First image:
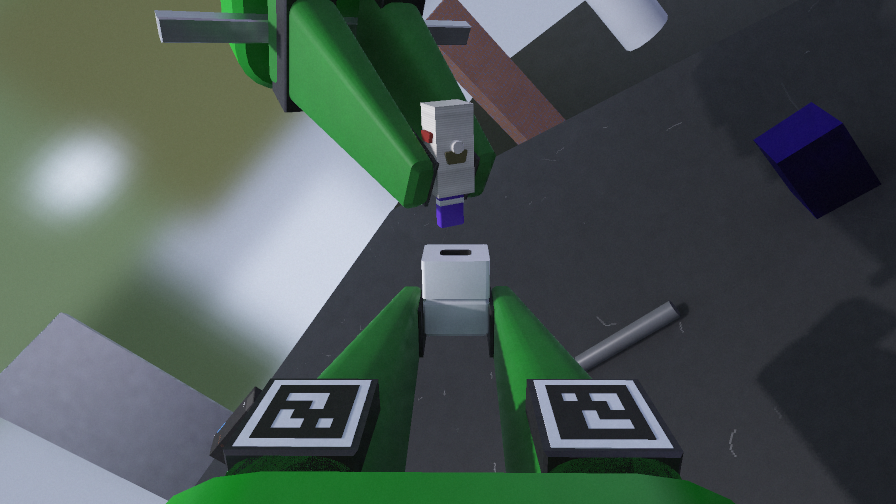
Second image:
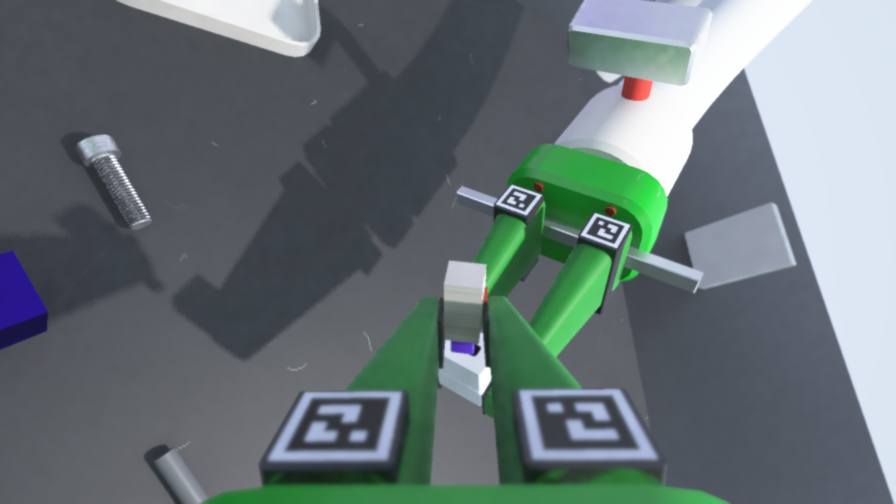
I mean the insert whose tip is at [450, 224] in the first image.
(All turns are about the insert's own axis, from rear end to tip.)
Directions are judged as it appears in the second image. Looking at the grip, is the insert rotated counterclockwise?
no

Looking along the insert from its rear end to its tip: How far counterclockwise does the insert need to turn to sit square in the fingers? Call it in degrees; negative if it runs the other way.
7.5

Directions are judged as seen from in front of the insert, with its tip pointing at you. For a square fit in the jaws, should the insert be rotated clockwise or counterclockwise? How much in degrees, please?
7.5° clockwise
